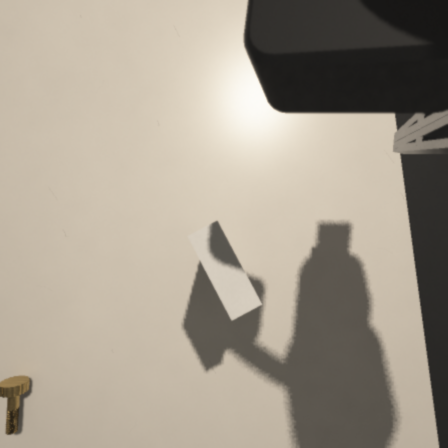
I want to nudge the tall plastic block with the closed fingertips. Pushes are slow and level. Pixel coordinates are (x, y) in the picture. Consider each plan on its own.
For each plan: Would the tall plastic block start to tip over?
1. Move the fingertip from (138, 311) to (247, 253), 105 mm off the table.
Yes.
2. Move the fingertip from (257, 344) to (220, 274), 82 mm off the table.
Yes.
